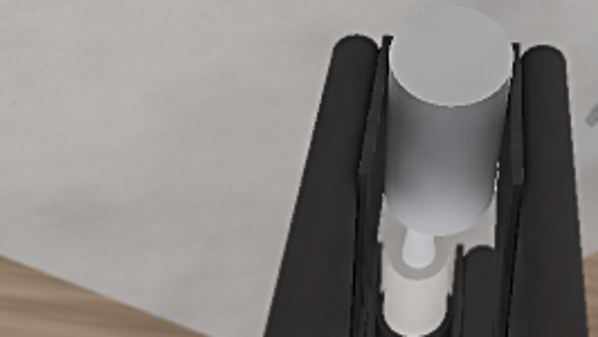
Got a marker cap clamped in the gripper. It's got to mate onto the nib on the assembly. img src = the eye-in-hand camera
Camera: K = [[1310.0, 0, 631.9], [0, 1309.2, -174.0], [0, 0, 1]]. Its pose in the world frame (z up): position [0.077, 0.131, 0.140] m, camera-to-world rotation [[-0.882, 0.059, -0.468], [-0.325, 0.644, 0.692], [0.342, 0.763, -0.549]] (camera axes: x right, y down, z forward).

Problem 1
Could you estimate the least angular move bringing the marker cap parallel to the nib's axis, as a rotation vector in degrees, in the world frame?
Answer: [1, 0, 0]
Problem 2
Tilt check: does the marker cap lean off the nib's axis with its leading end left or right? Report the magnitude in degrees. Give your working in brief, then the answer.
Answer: Leading end at [439, 186]
20 mm back along its center line: [447, 97]
If it were straight, that would be at [447, 94]
The difference has a component of 1.0 px right
At about 8.29 px/mm, that's 1.0 / 8.29 = 0.1 mm
Its rear end leans asin(0.1 / 20) = 0° that way
So: 0°
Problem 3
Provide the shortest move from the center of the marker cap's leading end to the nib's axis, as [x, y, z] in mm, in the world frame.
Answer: [0.9, 0.8, -3.8]
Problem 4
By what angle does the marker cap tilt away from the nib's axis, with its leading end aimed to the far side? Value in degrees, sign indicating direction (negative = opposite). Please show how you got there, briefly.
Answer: If it were straight, the marker cap would be seen about 33° from end-on
It's seen about 31° from end-on
Its rear end leans 33 - 31 = 2° to the near side, so its leading end points to the far side
So: +2
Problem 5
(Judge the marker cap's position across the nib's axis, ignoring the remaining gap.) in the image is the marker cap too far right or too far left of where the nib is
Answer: too far right
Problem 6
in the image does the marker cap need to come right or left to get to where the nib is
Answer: left
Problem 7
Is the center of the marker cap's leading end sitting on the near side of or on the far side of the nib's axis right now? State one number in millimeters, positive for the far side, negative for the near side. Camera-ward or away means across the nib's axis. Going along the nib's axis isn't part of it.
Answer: -3.3
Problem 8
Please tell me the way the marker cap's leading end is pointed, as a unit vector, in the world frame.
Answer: [-0.14, 0.98, 0.13]
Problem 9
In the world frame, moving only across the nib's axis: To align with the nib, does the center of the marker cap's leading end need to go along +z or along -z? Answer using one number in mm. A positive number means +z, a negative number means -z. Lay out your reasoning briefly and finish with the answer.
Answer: Move right ≈ -2.2 mm, along [-0.93, -0.18, 0.32]
Move to the far side ≈ 3.3 mm, along [-0.34, 0.10, -0.93]
z: -2.2 × 0.32 + 3.3 × -0.93 = -3.8 mm
So: -3.8
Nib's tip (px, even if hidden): [421, 213]
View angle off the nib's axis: 32°
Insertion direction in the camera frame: [-0.14, 0.74, 0.65]
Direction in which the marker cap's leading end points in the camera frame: [-0.15, 0.73, 0.67]
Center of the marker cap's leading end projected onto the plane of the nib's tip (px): [435, 235]
